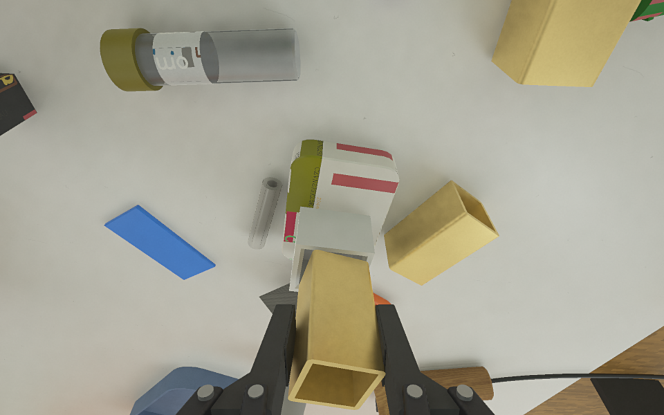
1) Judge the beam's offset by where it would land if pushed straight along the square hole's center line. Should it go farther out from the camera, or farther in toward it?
Farther out from the camera, 2.3 mm.
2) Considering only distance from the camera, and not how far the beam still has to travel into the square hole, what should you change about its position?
Move it farther from the camera
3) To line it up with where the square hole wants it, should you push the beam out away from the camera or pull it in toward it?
Push out
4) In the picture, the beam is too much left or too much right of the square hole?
Too much right
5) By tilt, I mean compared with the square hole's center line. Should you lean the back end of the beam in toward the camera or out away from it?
away
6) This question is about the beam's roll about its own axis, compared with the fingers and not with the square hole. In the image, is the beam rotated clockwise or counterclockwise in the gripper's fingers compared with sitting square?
clockwise
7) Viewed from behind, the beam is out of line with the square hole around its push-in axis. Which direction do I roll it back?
Counterclockwise
